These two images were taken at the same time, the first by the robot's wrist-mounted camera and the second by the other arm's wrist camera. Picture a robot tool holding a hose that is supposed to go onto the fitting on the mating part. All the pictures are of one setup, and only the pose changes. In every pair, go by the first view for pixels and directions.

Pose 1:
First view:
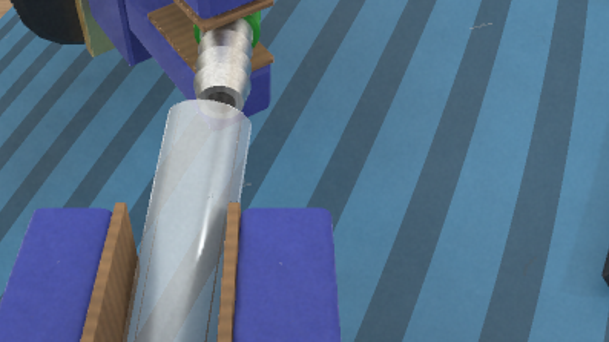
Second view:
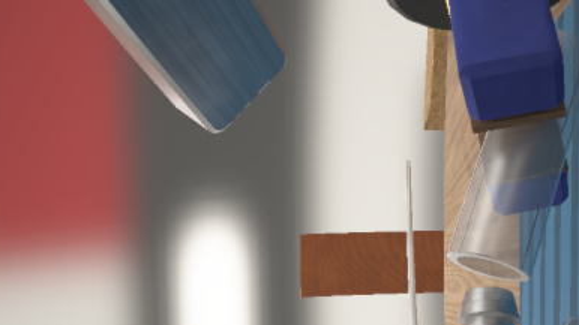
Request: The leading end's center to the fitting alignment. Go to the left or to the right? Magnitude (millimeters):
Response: right, 1.5 mm
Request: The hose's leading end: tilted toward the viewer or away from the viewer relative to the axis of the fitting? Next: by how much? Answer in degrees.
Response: toward, 16 degrees
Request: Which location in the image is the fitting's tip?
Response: (220, 102)

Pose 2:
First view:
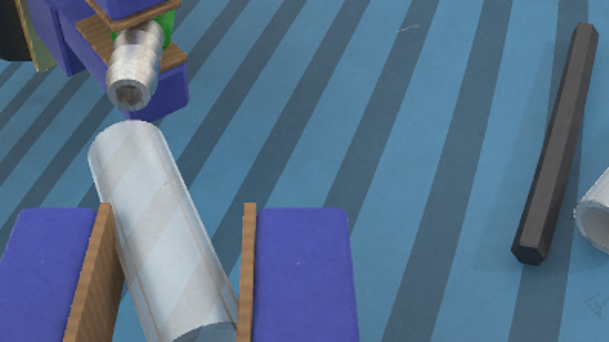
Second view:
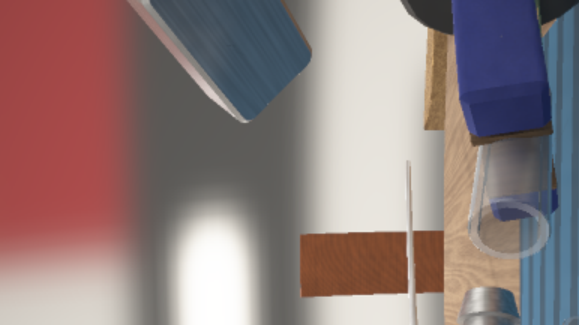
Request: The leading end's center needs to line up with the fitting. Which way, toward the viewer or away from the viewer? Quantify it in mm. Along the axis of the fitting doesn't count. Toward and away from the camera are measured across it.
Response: toward, 2.7 mm
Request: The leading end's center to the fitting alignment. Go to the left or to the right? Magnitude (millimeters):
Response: left, 1.4 mm
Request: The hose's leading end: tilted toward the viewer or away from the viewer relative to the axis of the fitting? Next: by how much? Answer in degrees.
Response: away, 7 degrees
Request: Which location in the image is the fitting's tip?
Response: (128, 95)

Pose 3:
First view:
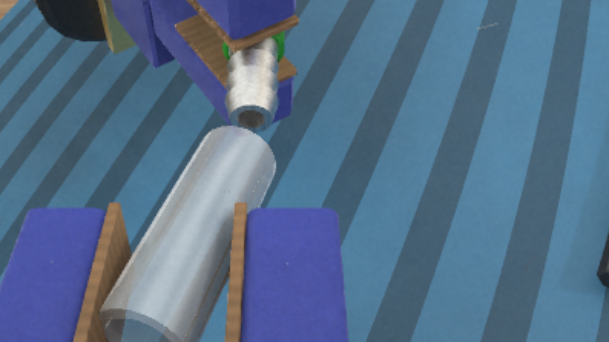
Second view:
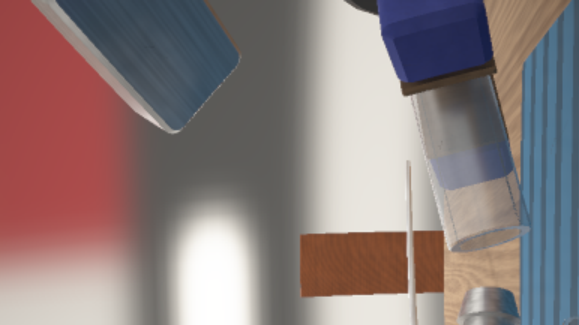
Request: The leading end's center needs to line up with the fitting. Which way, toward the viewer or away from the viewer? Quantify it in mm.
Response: toward, 0.4 mm
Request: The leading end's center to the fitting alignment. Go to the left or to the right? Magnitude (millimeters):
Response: right, 2.0 mm
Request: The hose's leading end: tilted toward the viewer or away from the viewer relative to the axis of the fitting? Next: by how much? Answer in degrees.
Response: away, 14 degrees
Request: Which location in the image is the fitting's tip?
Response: (251, 119)

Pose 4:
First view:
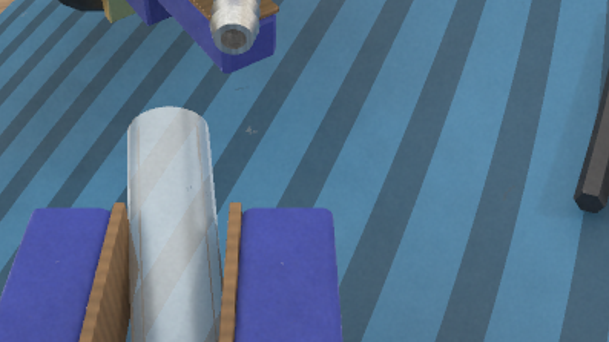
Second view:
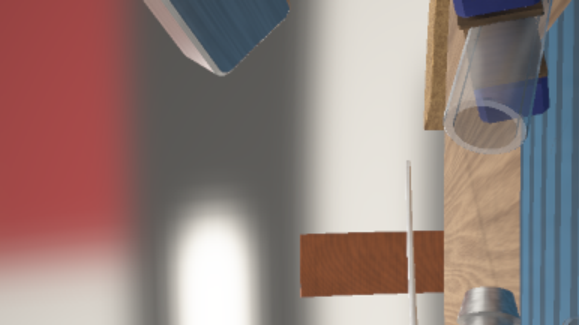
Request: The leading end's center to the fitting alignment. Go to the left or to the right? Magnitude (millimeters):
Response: right, 10.0 mm
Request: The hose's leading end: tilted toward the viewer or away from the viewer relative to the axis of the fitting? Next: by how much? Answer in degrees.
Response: toward, 4 degrees
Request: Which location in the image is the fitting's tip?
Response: (233, 39)

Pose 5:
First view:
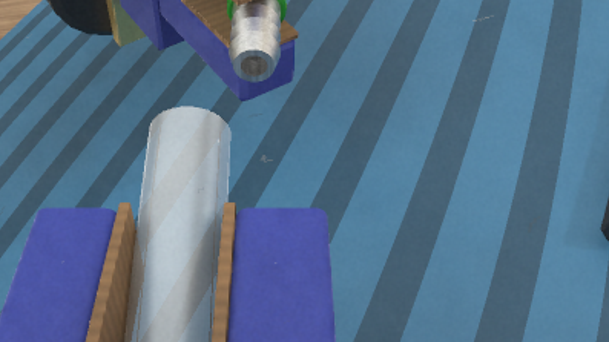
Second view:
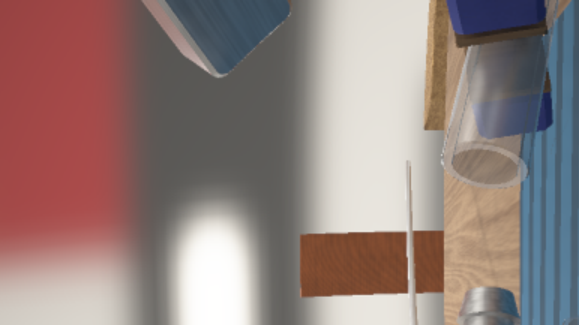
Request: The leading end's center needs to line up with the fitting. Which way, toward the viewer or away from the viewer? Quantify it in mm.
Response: toward, 1.5 mm
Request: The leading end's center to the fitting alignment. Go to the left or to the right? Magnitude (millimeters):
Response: right, 10.4 mm
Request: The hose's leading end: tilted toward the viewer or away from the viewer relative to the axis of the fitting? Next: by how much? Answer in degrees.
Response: toward, 7 degrees
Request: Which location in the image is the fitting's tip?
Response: (254, 66)

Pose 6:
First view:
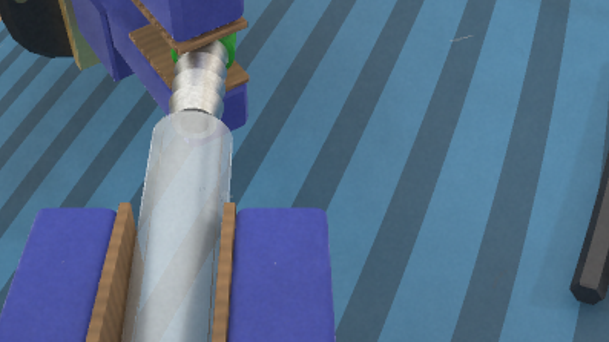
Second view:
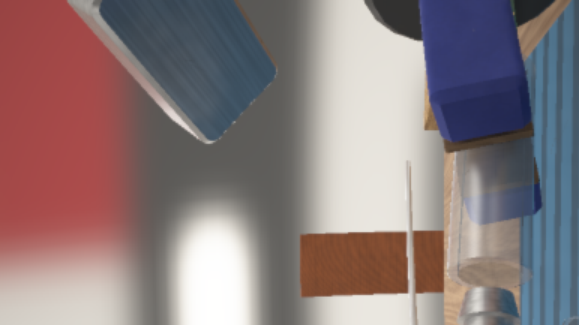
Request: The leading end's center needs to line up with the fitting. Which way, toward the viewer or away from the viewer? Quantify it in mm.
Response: 0.0 mm
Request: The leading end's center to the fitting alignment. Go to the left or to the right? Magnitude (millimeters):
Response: 0.0 mm
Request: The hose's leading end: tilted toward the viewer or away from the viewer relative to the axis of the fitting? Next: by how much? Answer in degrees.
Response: 0 degrees
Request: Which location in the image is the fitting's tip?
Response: (194, 123)
